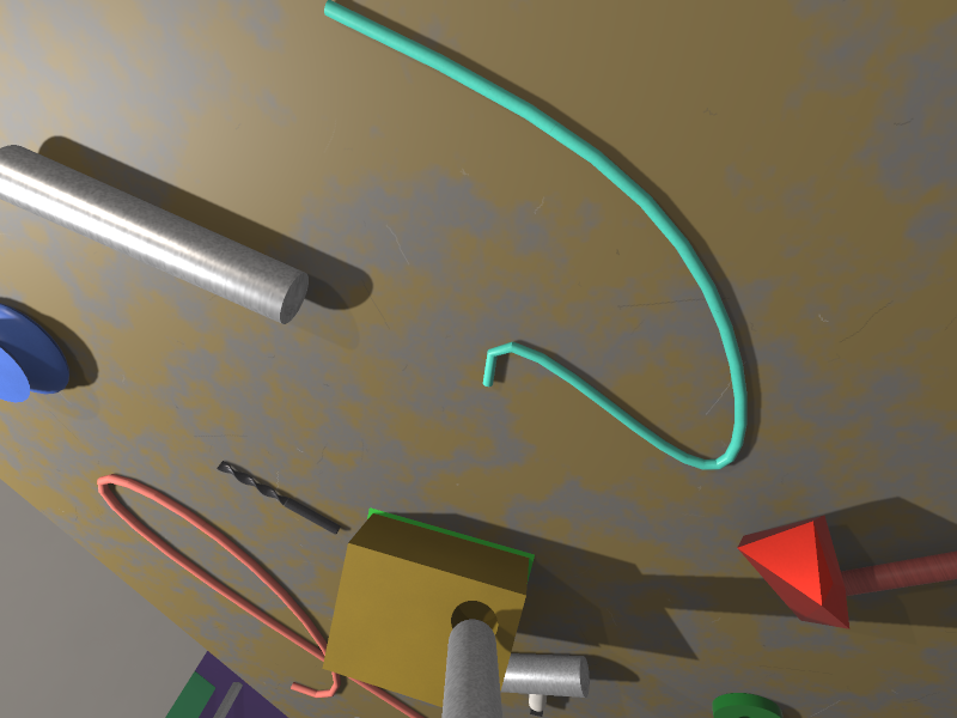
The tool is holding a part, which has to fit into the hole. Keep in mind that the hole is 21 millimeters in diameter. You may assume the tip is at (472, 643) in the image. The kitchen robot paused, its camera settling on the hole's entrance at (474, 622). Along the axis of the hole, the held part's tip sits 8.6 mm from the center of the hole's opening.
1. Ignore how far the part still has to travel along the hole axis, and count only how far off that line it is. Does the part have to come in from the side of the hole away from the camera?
Yes

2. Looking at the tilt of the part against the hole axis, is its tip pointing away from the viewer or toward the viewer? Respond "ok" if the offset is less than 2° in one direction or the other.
away

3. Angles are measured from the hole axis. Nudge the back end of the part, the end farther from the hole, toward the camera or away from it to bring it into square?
Away from it

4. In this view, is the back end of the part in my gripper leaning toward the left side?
No

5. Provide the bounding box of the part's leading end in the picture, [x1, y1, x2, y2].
[448, 619, 495, 666]

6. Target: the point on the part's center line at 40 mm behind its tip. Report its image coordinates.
(472, 702)

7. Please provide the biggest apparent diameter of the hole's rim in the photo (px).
48 px

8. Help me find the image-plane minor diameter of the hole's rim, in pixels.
43 px

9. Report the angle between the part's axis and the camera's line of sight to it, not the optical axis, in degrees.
28°

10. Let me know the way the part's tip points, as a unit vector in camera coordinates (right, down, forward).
[0.00, 0.00, 1.00]

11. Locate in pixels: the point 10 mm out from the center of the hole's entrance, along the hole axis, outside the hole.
(471, 637)

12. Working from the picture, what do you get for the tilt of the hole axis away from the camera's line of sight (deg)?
34°

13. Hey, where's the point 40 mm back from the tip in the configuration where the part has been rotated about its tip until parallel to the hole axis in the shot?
(456, 715)

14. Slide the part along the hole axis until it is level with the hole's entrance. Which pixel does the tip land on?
(475, 630)

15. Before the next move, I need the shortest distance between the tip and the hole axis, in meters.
0.0037 m
